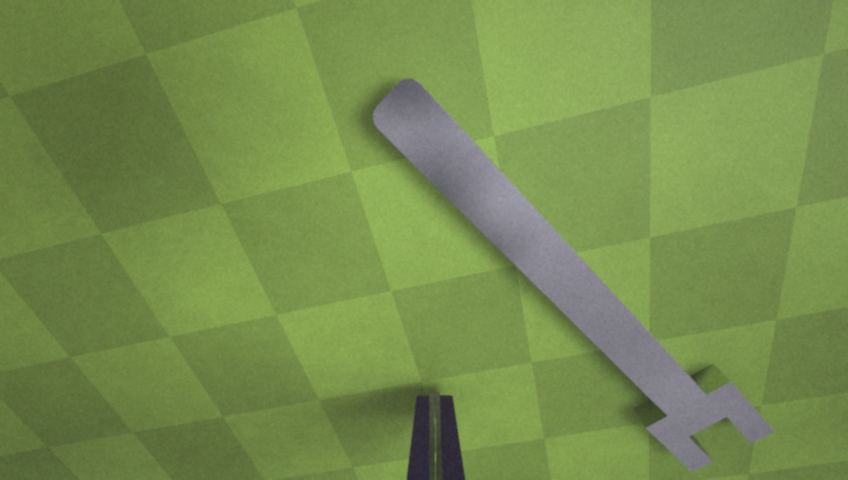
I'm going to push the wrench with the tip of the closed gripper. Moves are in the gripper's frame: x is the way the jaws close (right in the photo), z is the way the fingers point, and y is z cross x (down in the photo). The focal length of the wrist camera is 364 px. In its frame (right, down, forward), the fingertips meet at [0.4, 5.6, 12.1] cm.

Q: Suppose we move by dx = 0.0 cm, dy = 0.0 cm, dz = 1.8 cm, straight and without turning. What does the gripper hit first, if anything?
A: The table
